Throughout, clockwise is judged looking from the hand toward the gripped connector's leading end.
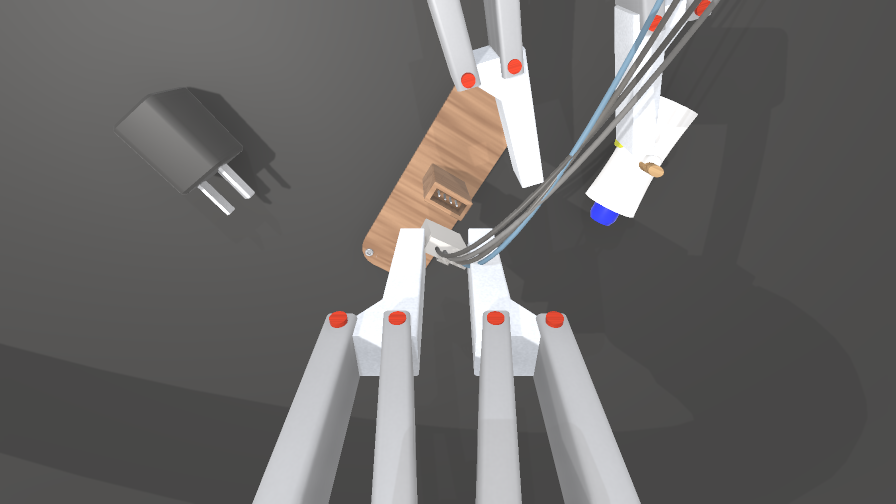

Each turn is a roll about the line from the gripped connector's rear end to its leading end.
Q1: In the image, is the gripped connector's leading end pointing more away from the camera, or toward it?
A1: Away

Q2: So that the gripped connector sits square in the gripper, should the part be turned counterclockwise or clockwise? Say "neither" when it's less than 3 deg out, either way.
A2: Counterclockwise

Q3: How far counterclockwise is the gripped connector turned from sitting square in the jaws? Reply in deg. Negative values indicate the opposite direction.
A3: -29
